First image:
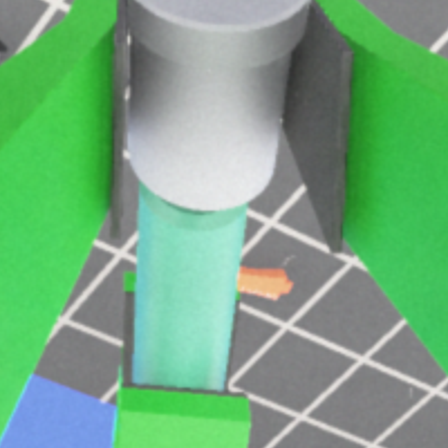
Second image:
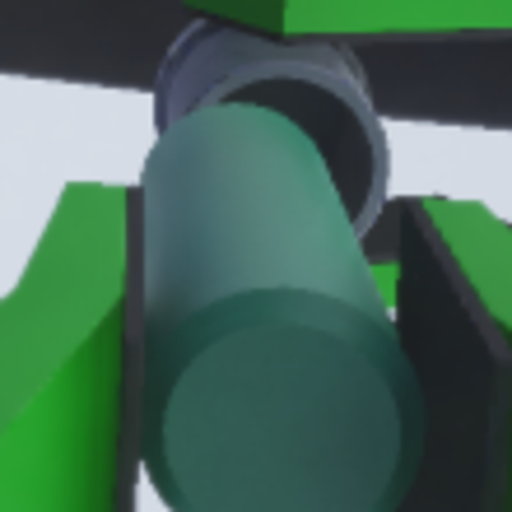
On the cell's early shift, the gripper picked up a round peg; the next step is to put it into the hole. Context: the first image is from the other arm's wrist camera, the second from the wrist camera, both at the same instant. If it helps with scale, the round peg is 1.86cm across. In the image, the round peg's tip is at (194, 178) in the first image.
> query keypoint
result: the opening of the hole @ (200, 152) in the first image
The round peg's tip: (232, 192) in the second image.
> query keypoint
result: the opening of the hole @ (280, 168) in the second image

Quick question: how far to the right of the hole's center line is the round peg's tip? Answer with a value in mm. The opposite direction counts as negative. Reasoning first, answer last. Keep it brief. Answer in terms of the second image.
Tip at (232, 192), hole at (280, 168)
Gap along the axis ≈ 12.9 mm
Pushed straight in, it lands at (226, 164)
Its miss has a component of 53.6 px to the left
Scale that way ≈ 9.71 px/mm
Offset = 53.6 / 9.71 = 5.5 mm
Answer: -5.5
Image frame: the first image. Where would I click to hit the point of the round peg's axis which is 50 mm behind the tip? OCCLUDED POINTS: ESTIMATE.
(180, 343)
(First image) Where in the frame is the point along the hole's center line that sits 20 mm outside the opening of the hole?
(193, 232)
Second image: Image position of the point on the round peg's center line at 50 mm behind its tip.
(263, 348)
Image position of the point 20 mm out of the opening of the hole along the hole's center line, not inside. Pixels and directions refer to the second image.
(295, 213)
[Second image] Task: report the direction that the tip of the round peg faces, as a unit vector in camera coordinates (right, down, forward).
[0.12, -0.18, 0.98]
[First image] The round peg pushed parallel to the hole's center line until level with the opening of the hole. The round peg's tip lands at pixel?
(198, 126)
